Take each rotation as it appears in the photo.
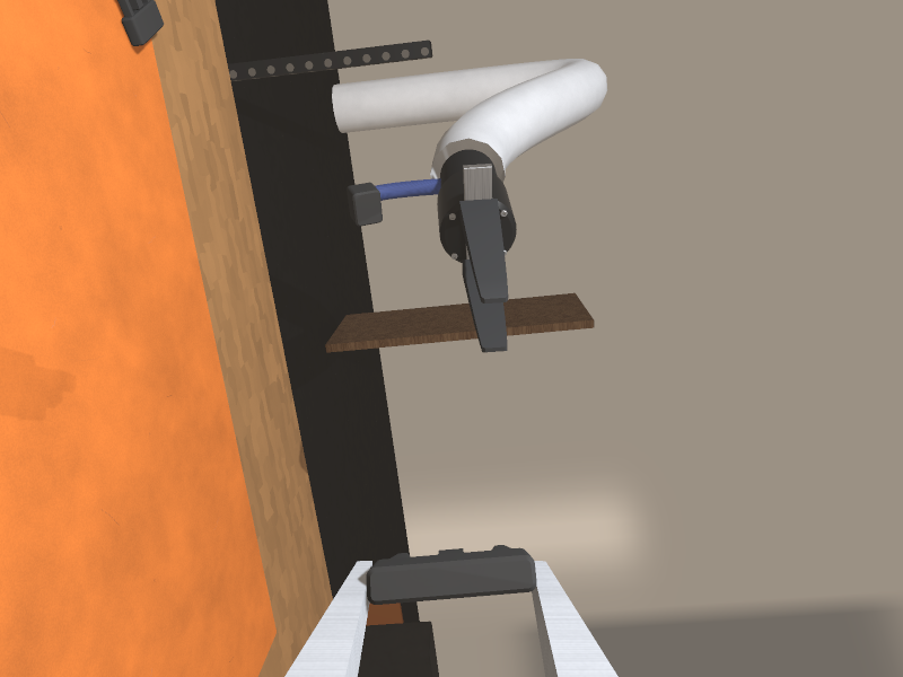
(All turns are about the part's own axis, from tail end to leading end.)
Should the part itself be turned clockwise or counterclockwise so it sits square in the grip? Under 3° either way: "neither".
clockwise

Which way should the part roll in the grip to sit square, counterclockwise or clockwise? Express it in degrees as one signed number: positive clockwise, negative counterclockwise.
+4.5
